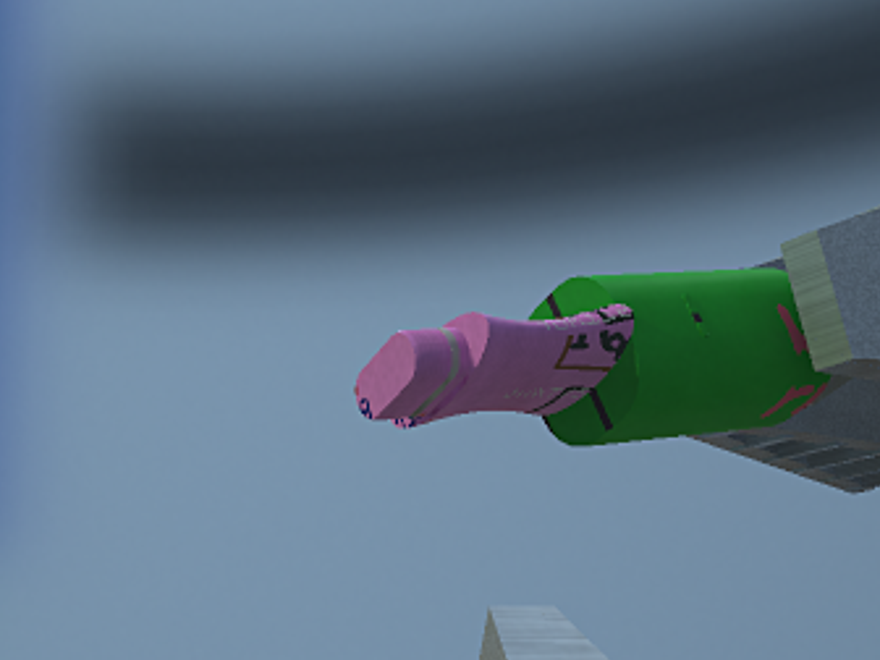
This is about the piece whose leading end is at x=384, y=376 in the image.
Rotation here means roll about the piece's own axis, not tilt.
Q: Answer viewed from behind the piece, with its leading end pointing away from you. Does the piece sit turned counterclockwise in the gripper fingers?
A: no
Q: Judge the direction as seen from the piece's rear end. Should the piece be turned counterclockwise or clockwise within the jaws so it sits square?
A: counterclockwise
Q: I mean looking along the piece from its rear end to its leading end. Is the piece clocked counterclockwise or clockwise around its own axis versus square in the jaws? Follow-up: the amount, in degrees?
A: clockwise, 16°
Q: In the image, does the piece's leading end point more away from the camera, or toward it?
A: toward
